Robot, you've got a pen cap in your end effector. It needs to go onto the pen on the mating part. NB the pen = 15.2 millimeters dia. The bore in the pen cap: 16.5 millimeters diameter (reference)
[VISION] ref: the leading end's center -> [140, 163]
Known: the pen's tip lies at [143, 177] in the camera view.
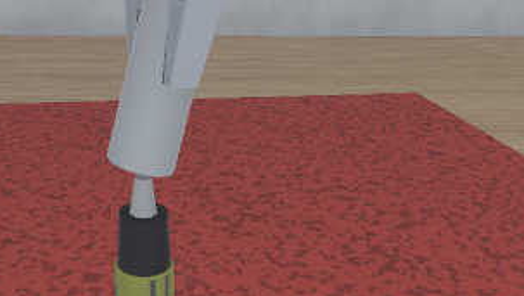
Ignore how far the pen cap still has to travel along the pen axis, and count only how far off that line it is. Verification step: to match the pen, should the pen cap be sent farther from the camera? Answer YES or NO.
YES
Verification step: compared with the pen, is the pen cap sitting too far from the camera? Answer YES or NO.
NO
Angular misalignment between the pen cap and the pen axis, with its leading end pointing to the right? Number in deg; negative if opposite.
-14
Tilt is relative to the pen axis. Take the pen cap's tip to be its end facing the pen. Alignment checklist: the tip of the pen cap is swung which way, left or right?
left
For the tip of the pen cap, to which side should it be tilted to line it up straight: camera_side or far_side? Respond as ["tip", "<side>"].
["tip", "far_side"]
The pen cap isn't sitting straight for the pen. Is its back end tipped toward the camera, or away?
Away
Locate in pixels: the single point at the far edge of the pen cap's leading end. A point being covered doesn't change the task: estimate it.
[139, 153]
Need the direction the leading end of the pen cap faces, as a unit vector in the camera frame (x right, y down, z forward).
[-0.22, 0.96, 0.17]
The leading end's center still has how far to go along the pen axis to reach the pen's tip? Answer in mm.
5.3 mm
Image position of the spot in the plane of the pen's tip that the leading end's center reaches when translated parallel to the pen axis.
[140, 182]
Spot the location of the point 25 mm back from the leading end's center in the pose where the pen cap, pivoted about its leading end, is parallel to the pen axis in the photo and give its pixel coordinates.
[139, 73]
